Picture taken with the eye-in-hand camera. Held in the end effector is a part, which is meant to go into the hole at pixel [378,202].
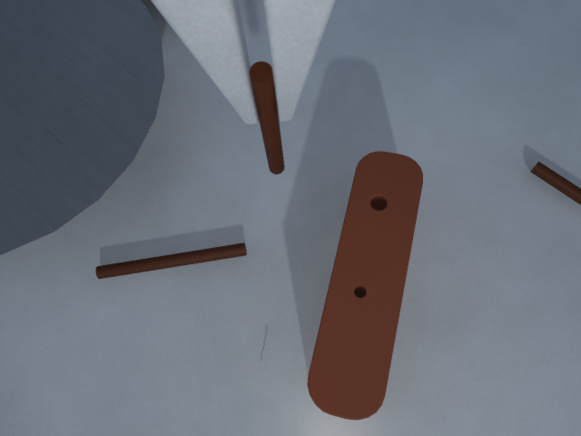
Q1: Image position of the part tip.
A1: [276, 167]
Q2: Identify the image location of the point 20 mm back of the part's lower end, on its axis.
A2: [271, 136]
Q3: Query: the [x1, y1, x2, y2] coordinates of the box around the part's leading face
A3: [269, 159, 284, 174]
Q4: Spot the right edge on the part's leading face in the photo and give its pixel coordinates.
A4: [284, 167]
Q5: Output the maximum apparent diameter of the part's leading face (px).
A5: 16 px
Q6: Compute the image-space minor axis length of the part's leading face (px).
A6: 15 px
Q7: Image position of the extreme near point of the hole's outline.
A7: [379, 209]
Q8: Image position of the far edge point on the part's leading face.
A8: [277, 159]
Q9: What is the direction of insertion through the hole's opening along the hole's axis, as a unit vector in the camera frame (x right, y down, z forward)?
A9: [0.07, 0.37, 0.93]
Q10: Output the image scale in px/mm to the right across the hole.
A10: 3.6
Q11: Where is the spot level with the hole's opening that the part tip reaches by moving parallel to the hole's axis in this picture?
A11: [280, 184]
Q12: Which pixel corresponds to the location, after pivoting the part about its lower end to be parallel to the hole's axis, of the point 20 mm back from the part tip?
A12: [268, 127]
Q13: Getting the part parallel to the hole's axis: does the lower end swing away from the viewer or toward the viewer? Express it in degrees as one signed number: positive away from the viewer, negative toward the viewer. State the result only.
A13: -6.8
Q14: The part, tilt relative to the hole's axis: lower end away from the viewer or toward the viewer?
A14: Away
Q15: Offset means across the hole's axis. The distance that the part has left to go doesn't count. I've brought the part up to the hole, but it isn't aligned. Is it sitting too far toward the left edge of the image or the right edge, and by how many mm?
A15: The left edge, 28.3 mm
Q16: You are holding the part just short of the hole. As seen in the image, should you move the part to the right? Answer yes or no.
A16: Yes
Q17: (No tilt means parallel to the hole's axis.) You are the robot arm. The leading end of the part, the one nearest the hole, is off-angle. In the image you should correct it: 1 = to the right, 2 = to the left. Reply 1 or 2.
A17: 1
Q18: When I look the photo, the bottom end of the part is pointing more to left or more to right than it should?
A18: left
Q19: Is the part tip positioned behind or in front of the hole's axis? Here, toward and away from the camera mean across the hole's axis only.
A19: Behind
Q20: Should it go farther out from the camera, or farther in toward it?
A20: Farther in toward the camera, 5.7 mm.
